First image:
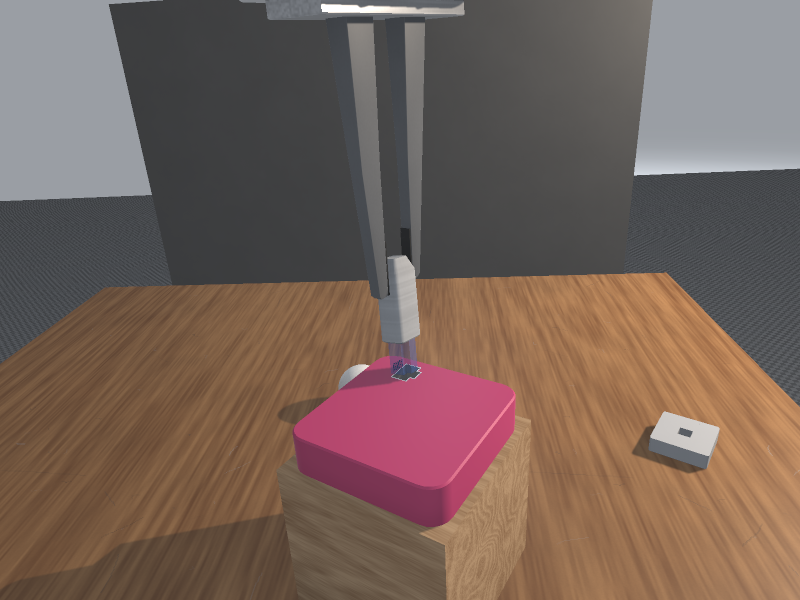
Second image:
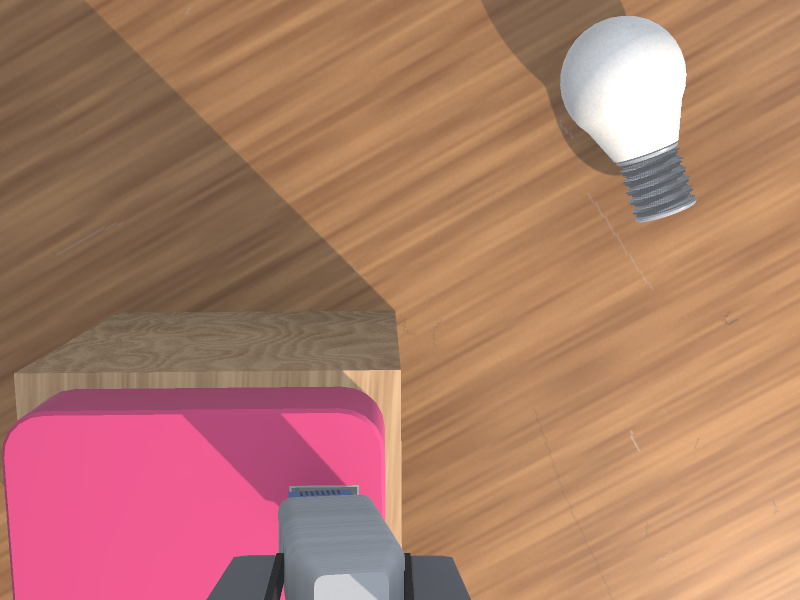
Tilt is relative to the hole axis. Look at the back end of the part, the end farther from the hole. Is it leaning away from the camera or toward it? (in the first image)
Away

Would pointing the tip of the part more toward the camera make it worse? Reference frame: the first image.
Yes

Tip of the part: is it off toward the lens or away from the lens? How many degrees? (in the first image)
Toward the lens, 12°

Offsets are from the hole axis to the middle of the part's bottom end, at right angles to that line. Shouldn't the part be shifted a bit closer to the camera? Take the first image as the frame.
No

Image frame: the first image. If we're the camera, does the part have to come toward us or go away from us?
away from us

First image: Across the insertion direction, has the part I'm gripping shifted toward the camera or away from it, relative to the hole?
It has shifted toward the camera.

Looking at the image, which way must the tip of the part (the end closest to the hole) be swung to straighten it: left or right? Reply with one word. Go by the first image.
left

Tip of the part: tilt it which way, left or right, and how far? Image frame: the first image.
2° to the left

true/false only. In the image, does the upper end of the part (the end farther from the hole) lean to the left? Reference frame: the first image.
true

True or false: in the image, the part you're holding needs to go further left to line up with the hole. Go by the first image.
False
